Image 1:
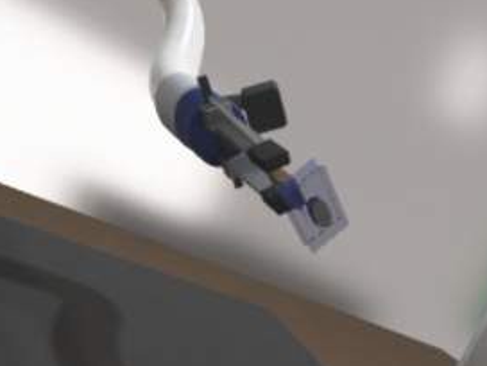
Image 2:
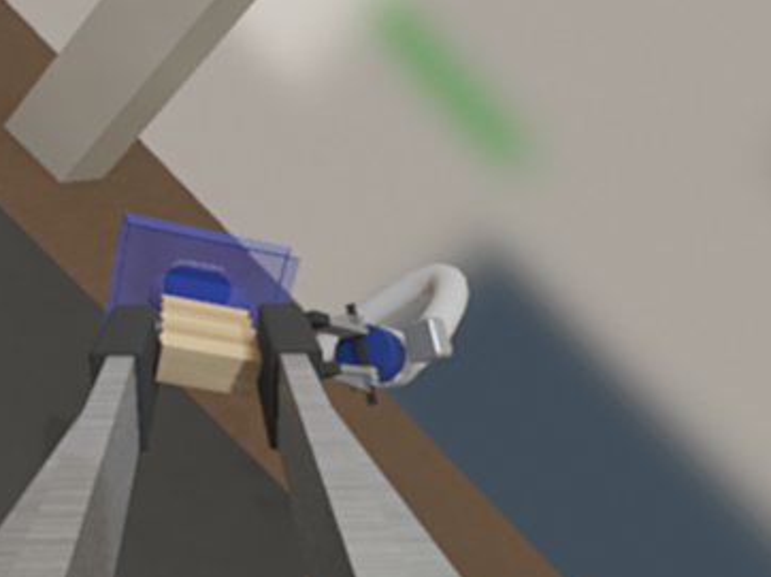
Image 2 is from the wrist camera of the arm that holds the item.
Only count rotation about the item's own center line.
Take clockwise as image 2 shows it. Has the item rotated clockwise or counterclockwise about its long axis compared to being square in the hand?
Clockwise
